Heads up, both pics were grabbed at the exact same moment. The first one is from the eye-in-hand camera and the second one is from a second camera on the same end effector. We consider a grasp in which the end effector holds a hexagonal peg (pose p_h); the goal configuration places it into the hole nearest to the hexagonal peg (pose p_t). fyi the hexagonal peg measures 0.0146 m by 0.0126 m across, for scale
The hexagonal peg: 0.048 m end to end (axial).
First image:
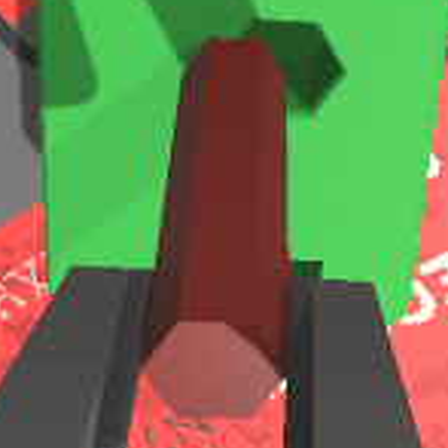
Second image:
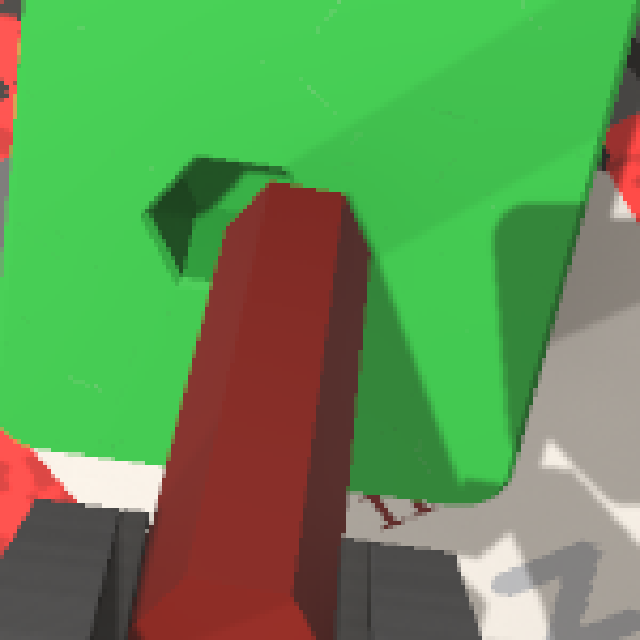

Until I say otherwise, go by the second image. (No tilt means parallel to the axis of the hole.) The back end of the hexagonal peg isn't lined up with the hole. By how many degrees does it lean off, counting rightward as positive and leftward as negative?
-2°
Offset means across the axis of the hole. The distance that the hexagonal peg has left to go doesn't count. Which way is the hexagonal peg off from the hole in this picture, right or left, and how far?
Right, 7 mm
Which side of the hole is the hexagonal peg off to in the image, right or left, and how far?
Right, 7 mm
